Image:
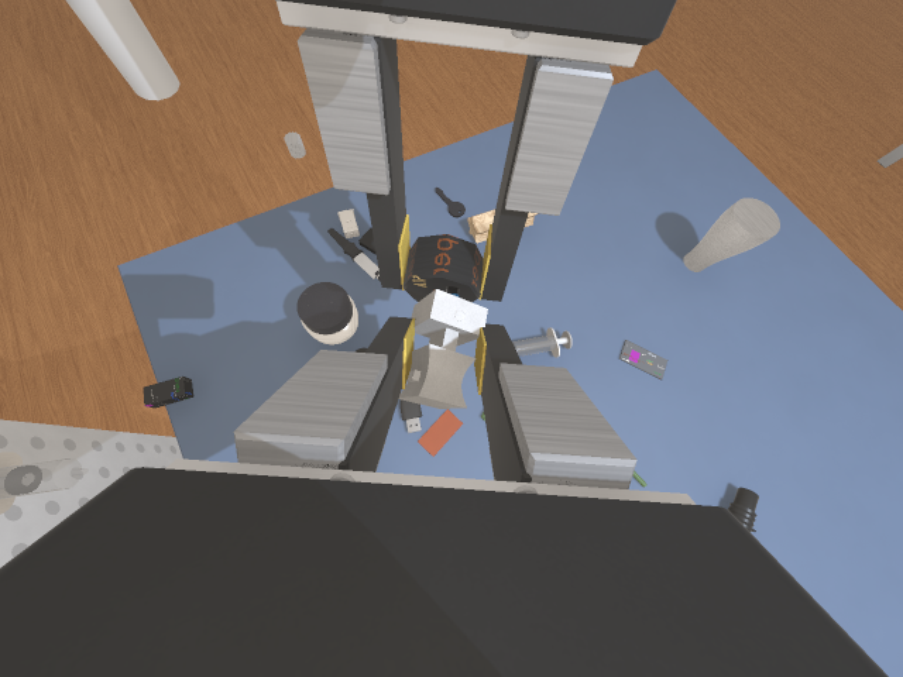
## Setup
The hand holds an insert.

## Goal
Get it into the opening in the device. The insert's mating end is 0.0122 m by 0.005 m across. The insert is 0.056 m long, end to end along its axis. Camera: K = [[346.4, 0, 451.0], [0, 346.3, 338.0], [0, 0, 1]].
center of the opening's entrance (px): [452, 292]
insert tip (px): [451, 297]
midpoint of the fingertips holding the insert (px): [445, 342]
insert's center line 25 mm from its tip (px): [442, 342]
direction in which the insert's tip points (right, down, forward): [0.19, -0.94, 0.29]
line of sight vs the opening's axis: 65 degrees
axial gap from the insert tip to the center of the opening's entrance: 4 mm
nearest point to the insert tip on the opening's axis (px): [451, 299]
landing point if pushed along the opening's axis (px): [452, 290]
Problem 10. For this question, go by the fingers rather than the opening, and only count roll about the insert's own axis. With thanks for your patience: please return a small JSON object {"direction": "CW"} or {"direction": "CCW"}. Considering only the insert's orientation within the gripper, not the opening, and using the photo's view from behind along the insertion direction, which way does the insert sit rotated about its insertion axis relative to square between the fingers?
{"direction": "CW"}
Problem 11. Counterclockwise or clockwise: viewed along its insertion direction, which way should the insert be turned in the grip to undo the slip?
It should be turned counterclockwise in the grip.
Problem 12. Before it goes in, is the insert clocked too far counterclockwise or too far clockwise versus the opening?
clockwise
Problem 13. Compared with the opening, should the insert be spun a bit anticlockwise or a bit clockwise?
anticlockwise
